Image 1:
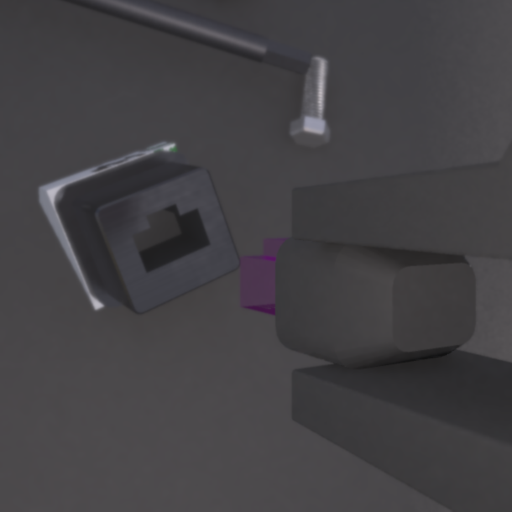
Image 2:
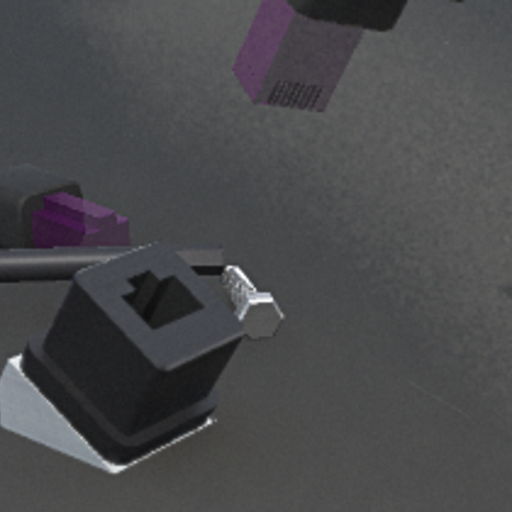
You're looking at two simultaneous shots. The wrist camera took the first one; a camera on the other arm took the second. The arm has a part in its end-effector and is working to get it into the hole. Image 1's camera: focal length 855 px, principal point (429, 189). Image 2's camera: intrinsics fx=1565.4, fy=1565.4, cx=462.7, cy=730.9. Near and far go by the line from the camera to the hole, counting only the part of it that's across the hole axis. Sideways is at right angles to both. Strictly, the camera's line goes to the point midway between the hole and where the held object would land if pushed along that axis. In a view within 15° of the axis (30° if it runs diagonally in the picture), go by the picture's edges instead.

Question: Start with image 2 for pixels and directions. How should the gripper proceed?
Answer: Swing the part's back end 2.2 deg to the right and 5.0 deg toward the viewer, pivoting on its tip. Twist it 21.9 deg anticlockwise, as seen from its back end. Move the part 0.7 mm toward the viewer. Then guide it straight in.
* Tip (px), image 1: (279, 278)
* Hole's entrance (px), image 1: (172, 240)
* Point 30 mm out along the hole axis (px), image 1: (242, 268)
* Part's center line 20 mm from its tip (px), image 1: (359, 292)
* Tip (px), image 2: (277, 92)
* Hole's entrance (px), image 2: (163, 302)
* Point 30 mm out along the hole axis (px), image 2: (242, 153)
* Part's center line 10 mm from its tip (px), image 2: (308, 27)
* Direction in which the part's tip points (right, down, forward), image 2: [-0.48, 0.57, 0.67]
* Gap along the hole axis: 40.6 mm
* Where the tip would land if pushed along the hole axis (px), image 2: (166, 300)
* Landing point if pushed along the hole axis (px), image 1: (176, 237)
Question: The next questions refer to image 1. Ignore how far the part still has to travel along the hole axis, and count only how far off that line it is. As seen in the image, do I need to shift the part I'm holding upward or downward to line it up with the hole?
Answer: downward
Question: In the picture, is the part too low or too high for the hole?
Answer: It's too high in the picture.
